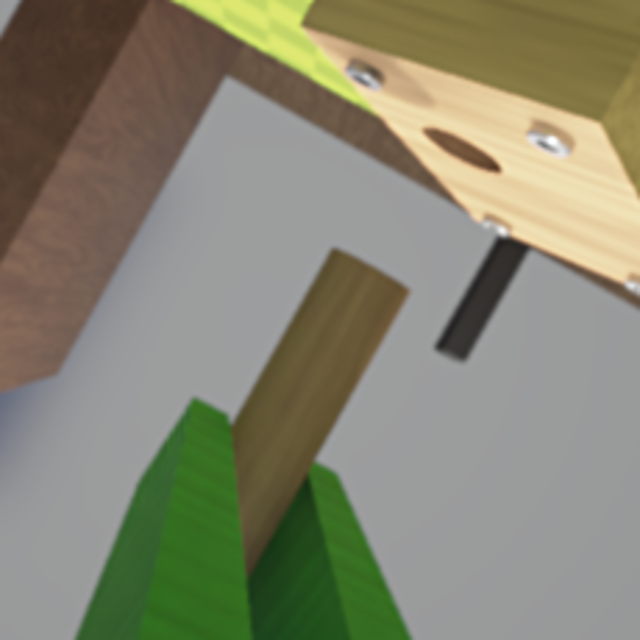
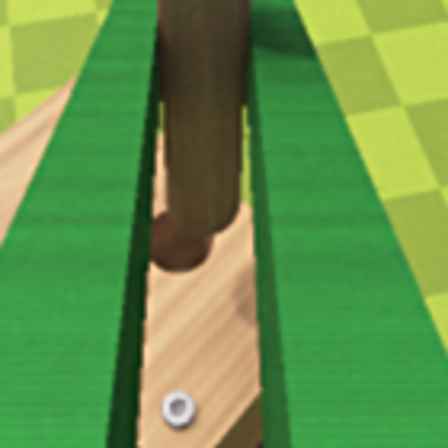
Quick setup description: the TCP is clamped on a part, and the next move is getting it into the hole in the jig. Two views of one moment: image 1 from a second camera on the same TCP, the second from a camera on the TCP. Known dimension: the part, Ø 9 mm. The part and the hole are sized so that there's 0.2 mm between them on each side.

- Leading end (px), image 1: (371,269)
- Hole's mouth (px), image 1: (461,150)
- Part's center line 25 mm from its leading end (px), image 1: (247,488)
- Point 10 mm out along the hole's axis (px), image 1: (414,234)
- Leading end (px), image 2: (203,202)
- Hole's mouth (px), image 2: (178,239)
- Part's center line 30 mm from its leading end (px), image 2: (203,36)
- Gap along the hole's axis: 15.8 mm
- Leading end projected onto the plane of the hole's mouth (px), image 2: (203,268)
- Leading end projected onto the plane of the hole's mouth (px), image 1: (450,131)
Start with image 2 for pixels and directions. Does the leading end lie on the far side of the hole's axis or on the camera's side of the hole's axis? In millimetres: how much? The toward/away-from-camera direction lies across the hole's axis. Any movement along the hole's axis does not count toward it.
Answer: Camera's side, 4.1 mm
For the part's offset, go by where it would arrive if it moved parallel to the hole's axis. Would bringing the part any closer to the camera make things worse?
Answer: Yes
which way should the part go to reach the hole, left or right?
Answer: left
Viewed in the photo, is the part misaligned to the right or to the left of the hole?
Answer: Right
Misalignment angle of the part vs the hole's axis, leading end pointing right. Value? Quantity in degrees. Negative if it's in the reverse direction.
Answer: 0
